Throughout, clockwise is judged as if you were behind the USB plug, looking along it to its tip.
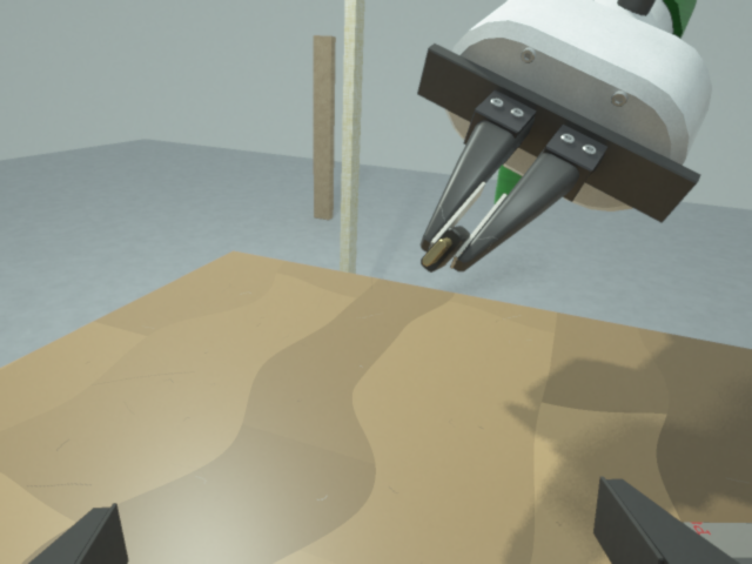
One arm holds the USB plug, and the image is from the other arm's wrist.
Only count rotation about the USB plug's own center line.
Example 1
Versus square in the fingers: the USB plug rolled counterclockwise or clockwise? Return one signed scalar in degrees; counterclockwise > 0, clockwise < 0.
11.8
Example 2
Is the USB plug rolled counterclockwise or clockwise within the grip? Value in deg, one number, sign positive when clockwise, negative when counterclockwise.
-11.8
